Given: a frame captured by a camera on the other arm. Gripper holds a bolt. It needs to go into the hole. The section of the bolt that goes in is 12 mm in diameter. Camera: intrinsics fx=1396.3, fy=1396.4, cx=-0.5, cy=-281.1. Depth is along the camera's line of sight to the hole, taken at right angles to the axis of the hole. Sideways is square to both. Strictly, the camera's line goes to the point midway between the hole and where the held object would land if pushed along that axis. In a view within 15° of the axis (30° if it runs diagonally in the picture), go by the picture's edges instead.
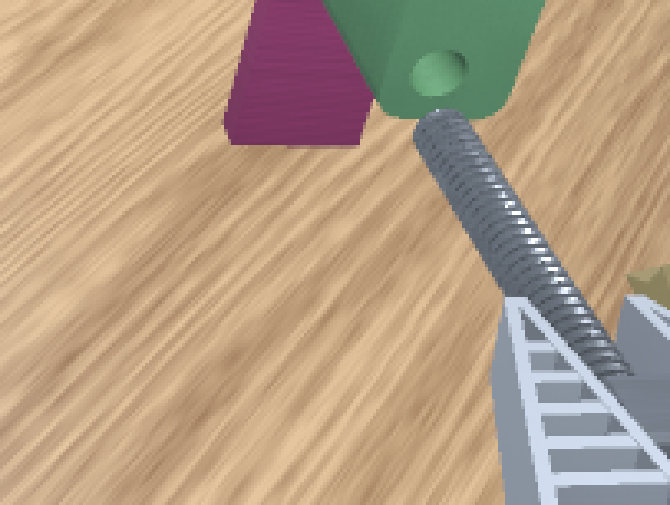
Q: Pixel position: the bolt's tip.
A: (439, 129)
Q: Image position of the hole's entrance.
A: (438, 73)
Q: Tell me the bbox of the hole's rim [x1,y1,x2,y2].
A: [410, 49, 467, 96]
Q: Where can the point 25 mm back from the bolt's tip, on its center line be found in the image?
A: (495, 219)
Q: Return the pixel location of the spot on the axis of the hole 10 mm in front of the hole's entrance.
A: (459, 106)
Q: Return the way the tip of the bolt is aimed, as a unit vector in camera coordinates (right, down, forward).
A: [-0.13, -0.40, 0.91]
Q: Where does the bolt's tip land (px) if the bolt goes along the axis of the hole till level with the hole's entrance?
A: (416, 91)
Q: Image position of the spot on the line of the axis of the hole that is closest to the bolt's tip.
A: (462, 110)
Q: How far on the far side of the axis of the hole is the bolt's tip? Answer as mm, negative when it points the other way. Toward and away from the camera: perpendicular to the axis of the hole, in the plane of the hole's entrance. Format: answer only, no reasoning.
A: 1.6
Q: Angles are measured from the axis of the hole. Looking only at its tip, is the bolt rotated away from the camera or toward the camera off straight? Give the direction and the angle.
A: Away from the camera, 2°
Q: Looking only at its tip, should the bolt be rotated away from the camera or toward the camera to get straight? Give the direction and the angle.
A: Toward the camera, 2°
